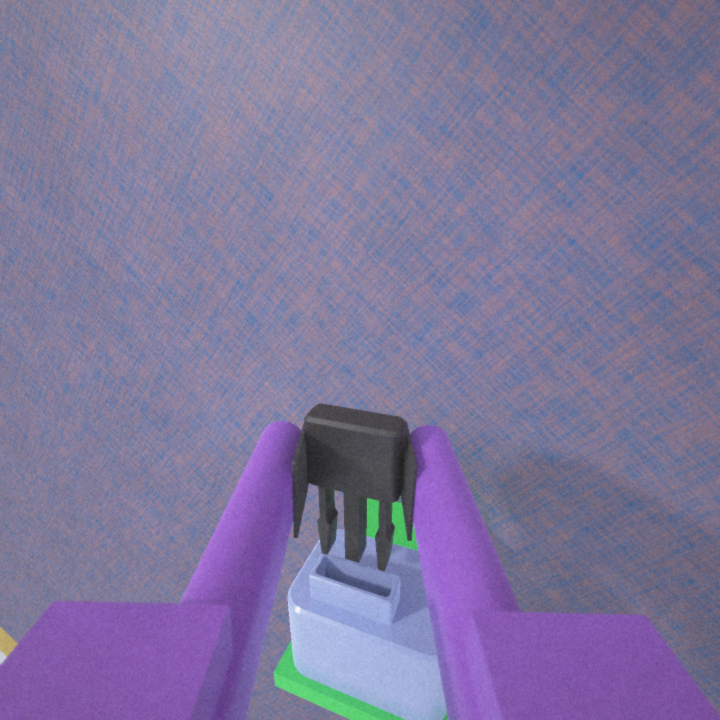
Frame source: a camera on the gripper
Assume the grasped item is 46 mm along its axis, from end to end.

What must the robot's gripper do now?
Move the grasped item 5.8 mm closer to the camera. Then slide it straight in.
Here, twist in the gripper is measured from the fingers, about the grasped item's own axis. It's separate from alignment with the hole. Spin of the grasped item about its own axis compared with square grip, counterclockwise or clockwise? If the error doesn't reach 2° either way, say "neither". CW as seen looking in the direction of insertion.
Clockwise
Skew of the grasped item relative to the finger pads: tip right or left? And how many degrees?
Right, 2°
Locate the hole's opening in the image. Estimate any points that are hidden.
(354, 575)
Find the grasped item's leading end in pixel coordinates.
(356, 553)
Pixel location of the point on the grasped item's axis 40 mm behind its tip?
(354, 437)
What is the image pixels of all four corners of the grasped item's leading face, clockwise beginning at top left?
(329, 536), (391, 553), (384, 571), (320, 553)
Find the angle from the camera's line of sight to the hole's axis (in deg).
41°
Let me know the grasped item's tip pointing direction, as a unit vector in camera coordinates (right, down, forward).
[0.00, 0.93, 0.37]
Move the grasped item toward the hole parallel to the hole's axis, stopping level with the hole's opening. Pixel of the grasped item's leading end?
(356, 558)
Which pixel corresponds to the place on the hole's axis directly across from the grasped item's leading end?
(354, 569)
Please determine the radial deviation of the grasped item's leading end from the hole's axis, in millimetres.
5.8 mm
